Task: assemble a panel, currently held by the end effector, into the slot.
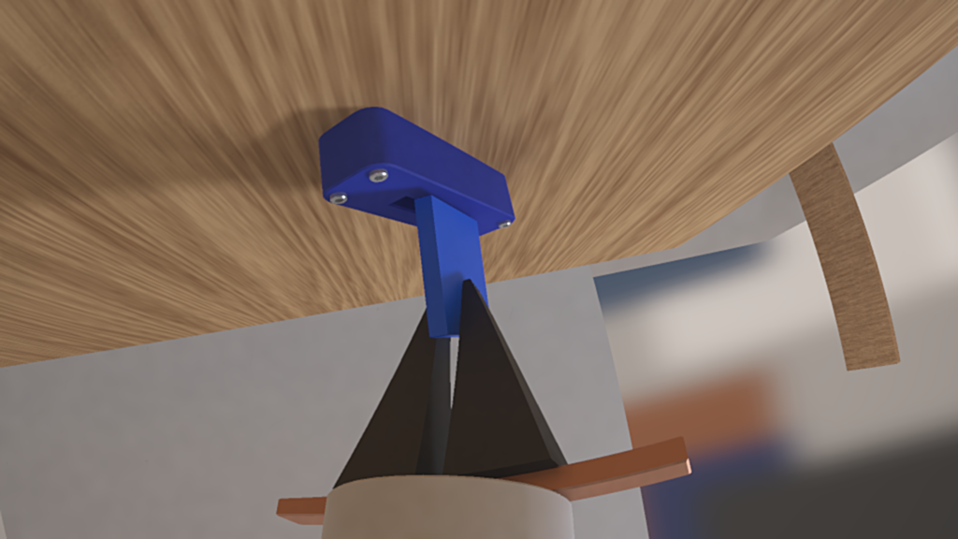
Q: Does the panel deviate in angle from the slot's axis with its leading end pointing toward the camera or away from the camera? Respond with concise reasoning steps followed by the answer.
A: Leading end at (448, 211)
30 mm back along its center line: (459, 295)
If it were straight, that would be at (465, 293)
The difference has a component of 0.9 px away from the camera
At about 0.57 px/mm, that's 0.9 / 0.57 = 1.6 mm
Its back end leans asin(1.6 / 30) = 3° that way, so its leading end points toward the camera
Answer: toward
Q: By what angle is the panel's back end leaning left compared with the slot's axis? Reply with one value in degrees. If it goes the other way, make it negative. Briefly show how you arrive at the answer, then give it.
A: Leading end at (448, 211)
30 mm back along its center line: (459, 295)
If it were straight, that would be at (465, 293)
The difference has a component of 6.5 px left
At about 2.99 px/mm, that's 6.5 / 2.99 = 2.2 mm
Its back end leans asin(2.2 / 30) = 4° that way, so its leading end points right
Answer: +4
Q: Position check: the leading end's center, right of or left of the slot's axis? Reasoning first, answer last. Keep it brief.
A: Leading end at (448, 211), slot at (432, 212)
Gap along the axis ≈ 2.2 mm
Pushed straight in, it lands at (447, 205)
Its miss has a component of 15.8 px right
Scale that way ≈ 2.82 px/mm
Offset = 15.8 / 2.82 = 5.6 mm
Answer: right
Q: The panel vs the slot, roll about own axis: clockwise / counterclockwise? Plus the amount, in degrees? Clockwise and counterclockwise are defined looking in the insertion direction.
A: clockwise, 9 deg
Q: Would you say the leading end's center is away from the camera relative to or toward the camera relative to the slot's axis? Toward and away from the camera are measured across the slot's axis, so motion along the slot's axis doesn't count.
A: toward
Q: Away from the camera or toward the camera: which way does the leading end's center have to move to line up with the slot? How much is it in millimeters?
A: away, 4.3 mm
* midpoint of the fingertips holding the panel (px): (457, 289)
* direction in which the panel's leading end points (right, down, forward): [-0.13, -0.97, 0.18]
